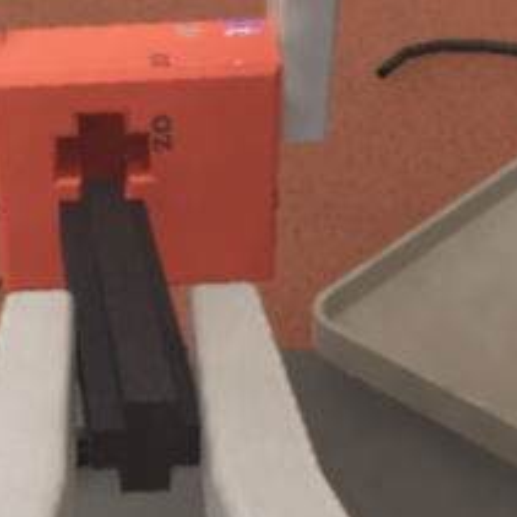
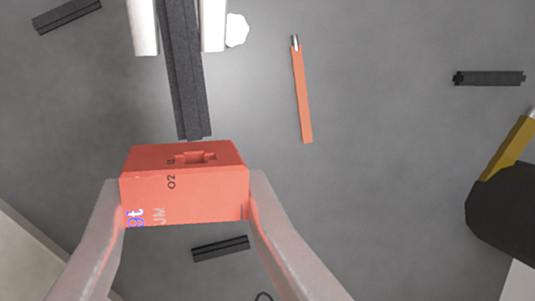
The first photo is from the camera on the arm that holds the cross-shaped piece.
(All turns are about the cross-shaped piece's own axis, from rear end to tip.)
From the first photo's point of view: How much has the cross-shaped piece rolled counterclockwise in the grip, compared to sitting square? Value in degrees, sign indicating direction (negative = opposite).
-5
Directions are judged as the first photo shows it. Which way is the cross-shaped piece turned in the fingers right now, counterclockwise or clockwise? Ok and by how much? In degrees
Clockwise, 5°
